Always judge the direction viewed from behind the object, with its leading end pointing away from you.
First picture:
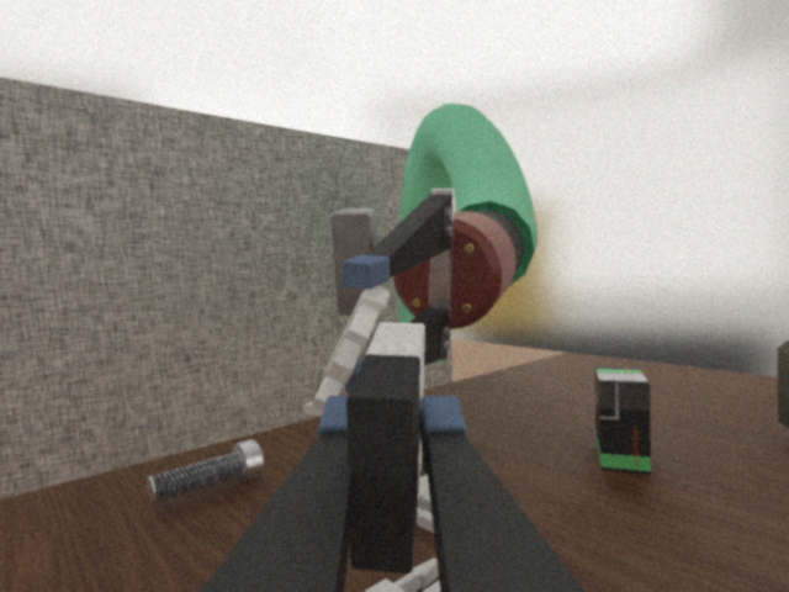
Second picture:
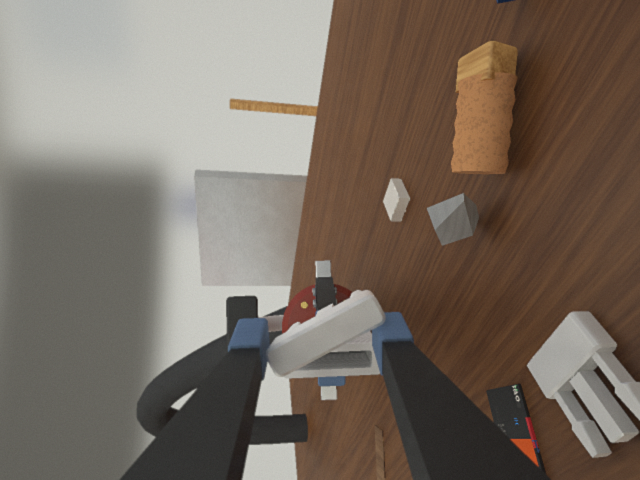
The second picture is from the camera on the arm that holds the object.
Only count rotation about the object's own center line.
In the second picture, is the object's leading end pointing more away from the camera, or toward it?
Away
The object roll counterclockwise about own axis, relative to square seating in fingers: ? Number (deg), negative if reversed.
26.0
